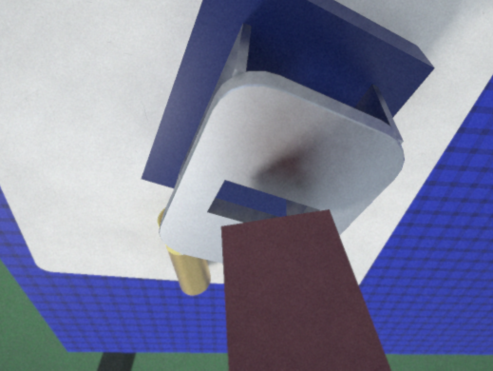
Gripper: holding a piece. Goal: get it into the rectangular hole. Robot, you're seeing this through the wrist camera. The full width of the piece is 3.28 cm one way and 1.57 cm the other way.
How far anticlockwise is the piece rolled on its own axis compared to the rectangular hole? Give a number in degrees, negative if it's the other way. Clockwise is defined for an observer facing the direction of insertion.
27

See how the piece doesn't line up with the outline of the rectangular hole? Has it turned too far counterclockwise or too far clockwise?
counterclockwise

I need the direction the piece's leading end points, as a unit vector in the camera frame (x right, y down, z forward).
[-0.19, -0.59, 0.78]

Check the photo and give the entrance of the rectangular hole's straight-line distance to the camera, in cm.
11.9 cm

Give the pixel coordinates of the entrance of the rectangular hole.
(263, 211)

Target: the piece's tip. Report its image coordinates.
(277, 234)

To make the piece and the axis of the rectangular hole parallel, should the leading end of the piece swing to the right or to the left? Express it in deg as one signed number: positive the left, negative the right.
-9

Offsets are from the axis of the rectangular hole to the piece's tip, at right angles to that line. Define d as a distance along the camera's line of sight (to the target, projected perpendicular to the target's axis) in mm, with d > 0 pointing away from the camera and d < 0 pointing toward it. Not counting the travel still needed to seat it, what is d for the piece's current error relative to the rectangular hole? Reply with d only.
-1.4

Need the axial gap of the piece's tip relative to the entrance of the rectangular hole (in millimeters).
10.4 mm

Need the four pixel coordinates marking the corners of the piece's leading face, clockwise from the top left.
(220, 226), (329, 209), (326, 241), (226, 258)

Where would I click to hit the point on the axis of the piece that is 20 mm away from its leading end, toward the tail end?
(289, 294)

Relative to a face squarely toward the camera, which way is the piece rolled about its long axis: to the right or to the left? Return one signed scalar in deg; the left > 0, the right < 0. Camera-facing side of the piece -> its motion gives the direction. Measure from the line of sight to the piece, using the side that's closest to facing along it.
-6

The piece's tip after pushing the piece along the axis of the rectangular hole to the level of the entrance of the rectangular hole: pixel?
(276, 208)

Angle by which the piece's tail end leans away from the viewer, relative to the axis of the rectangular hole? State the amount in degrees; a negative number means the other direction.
-2

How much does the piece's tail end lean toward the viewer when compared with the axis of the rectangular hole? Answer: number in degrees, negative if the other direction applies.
2
